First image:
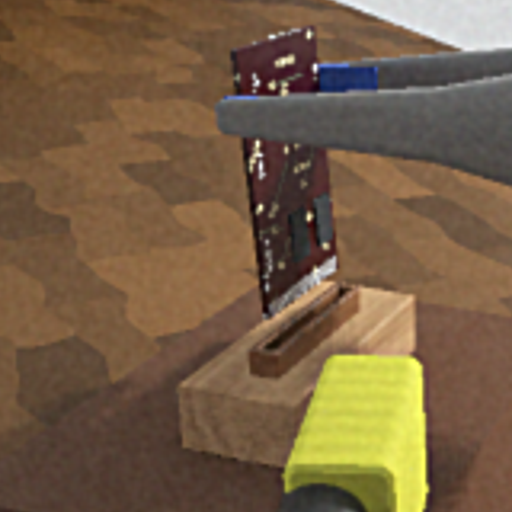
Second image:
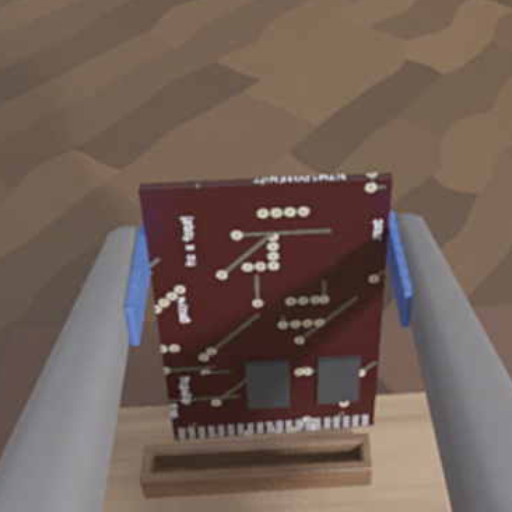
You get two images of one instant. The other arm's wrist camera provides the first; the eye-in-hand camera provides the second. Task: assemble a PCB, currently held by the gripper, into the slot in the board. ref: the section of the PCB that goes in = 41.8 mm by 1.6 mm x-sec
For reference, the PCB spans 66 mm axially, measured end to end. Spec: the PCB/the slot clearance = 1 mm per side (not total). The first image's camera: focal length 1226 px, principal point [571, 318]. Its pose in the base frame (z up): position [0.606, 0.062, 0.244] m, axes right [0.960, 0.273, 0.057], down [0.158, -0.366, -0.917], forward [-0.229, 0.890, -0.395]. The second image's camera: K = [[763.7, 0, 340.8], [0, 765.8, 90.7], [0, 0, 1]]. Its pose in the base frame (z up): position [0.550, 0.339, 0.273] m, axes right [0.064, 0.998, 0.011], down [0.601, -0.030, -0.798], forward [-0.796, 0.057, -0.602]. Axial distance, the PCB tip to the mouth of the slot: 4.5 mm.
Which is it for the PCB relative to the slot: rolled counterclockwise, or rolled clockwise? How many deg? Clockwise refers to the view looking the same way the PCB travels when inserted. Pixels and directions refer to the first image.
2° counterclockwise

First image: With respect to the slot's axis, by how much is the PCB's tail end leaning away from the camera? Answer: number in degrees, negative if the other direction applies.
4

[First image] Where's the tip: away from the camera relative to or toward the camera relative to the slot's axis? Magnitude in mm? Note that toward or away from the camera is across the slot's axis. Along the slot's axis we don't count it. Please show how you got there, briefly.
The first image: tip at [303, 292], slot at [307, 315]
The second image: tip at [275, 430], slot at [257, 456]
Let g be the gap along the axis, d the offset away from the first image's camera, and s the offset to the right in the first image
s ≈ -0.9 mm
In the first image it looks 6.1 mm out along the axis: 0.92 g + 0.4 d = 6.1
In the second image it looks 4.3 mm across the axis (right is positive): 0.94 d + 0.35 s = 4.3
Solving: g = 4.5 mm, d = 4.9 mm
Answer: 4.9 mm away

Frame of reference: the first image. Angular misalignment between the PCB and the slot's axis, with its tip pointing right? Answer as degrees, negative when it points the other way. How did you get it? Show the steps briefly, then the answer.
Tip at [303, 292]
50 mm back along its center line: [282, 103]
If it were straight, that would be at [297, 106]
The difference has a component of 15.3 px left
At about 4.13 px/mm, that's 15.3 / 4.13 = 3.7 mm
Its tail end leans asin(3.7 / 50) = 4° that way, so its tip points right
Answer: 4
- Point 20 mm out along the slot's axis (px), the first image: [305, 243]
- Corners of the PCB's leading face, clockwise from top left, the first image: [264, 320], [333, 268], [338, 268], [270, 320]
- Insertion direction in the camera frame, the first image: [-0.06, 0.92, 0.39]
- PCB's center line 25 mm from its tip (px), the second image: [272, 349]
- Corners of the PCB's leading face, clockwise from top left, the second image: [175, 434], [371, 419], [372, 426], [175, 441]
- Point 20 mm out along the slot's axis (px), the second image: [251, 404]
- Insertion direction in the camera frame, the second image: [-0.01, 0.80, 0.60]
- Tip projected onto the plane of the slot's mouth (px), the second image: [276, 441]
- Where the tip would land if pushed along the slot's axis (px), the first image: [304, 308]

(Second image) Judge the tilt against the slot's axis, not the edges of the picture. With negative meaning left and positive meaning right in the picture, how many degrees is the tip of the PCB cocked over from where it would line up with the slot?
-2°

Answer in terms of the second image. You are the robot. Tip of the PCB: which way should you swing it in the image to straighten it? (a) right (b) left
a
